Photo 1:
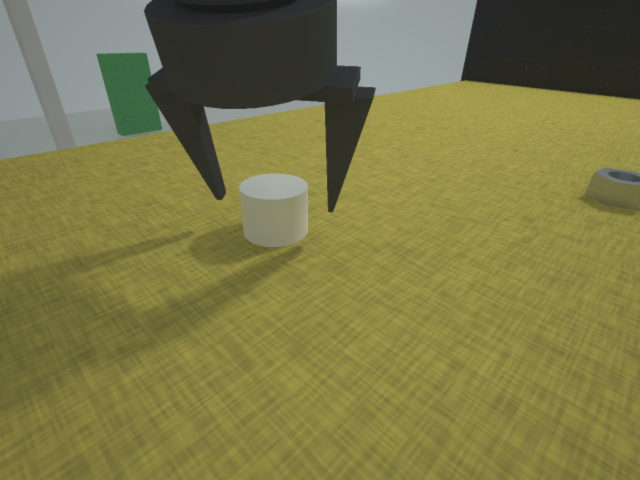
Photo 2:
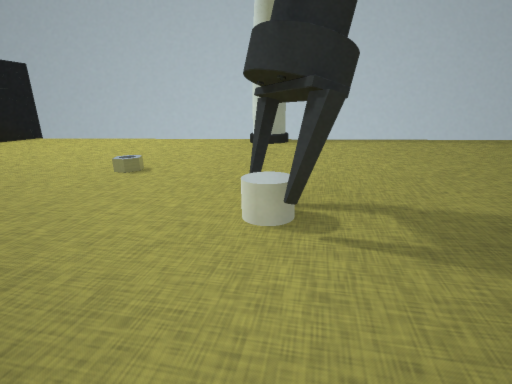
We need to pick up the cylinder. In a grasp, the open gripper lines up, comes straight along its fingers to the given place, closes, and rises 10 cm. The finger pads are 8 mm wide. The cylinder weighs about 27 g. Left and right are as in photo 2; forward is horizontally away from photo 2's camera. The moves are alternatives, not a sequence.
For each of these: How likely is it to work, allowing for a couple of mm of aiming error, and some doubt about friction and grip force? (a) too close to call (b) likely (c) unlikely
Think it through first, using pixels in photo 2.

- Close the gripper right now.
Open fingertips: (254, 180) and (288, 203)
Their height above the table: 18 mm
Way in: clear.
The fingers overlap it by 11 mm from their tips.
Width at the pads: 36 mm
Once gripped, the pads press on it head-on.
Weight: about 27 g
Center of mass: (268, 196)
The pads can hold that.
Answer: b

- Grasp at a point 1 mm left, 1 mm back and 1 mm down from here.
Open fingertips: (252, 181) and (287, 204)
Their height above the table: 18 mm
Way in: clear.
The fingers overlap it by 12 mm from their tips.
Width at the pads: 36 mm
Once gripped, the pads press on it head-on.
Weight: about 27 g
Center of mass: (268, 196)
The pads can hold that.
Answer: b

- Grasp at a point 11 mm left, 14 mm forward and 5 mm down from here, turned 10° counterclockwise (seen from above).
Open fingertips: (235, 183) and (276, 202)
Their height above the table: 14 mm
Way in: a finger hits the cylinder at (285, 180).
Answer: c

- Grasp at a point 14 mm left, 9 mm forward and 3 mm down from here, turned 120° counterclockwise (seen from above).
Open fingertips: (217, 202) and (273, 183)
Their height above the table: 15 mm
Way in: clear.
The fingers overlap it by 13 mm from their tips.
They only catch its edge, so the first finger pushes it aside.
Answer: c

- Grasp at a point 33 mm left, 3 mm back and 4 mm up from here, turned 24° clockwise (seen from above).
Open fingertips: (211, 200) and (228, 176)
Their height above the table: 23 mm
Way in: clear.
Between the pads: nothing. They close 8 mm to the side of it.
Answer: c

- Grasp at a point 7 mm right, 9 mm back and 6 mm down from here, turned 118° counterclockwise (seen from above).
Open fingertips: (249, 215) and (305, 192)
Their height above the table: 12 mm
Way in: clear.
The fingers overlap it by 17 mm from their tips.
Width at the pads: 36 mm
Once gripped, the pads press on it about 10° from head-on.
Weight: about 27 g
Center of mass: (268, 196)
The pads can hold that.
Answer: b
